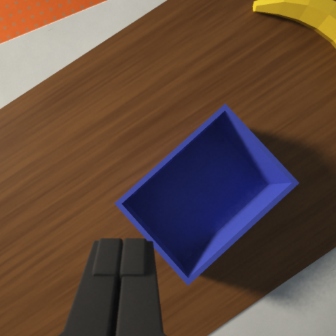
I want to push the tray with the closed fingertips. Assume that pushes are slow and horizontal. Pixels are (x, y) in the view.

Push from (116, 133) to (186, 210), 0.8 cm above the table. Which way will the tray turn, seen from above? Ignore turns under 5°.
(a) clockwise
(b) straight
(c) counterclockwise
c
